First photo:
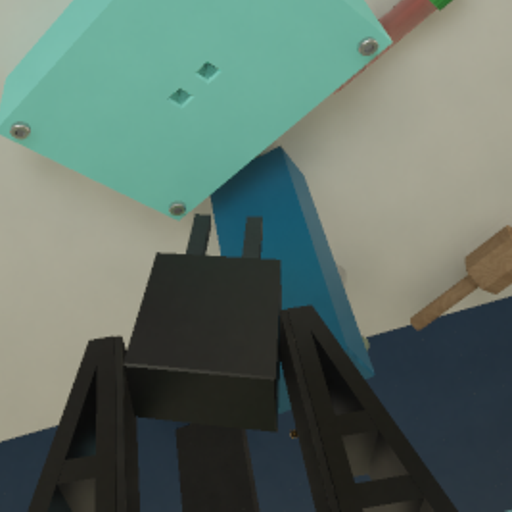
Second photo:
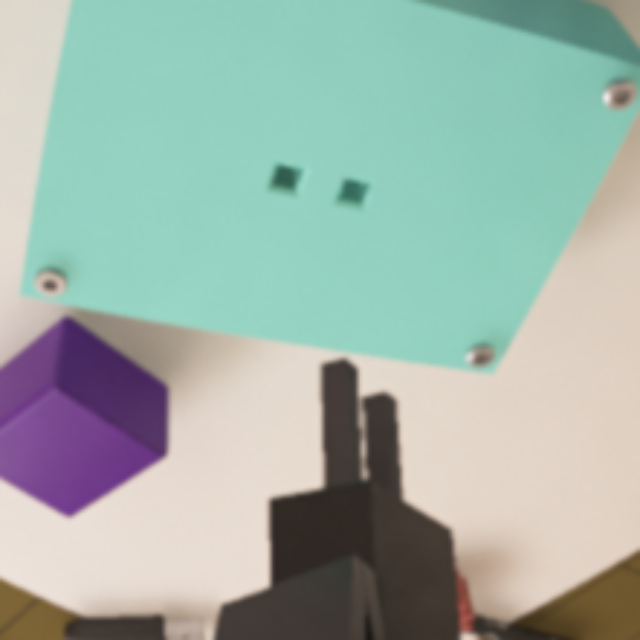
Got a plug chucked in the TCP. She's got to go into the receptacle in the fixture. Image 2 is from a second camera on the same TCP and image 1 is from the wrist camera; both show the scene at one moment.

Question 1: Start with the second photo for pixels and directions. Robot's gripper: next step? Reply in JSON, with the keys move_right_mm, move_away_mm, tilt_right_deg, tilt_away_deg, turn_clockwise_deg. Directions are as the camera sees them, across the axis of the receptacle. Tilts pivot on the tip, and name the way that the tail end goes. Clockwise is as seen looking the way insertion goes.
{"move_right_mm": -0.9, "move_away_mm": 2.7, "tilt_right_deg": 6, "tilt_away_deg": -19, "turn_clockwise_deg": -43}
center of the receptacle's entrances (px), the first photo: (194, 85)
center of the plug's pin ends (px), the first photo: (228, 221)
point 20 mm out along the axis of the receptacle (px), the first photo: (203, 132)
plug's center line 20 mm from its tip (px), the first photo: (218, 287)
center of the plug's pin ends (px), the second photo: (360, 382)
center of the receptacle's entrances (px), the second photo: (321, 186)
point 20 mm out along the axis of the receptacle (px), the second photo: (333, 262)
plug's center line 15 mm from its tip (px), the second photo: (365, 492)
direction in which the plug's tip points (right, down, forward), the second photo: [-0.04, -0.82, 0.58]
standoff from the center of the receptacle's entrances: 48.2 mm
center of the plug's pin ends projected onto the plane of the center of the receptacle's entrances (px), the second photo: (324, 172)
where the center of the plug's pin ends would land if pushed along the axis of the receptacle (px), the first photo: (201, 89)
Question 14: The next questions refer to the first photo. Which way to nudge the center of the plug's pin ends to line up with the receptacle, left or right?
left
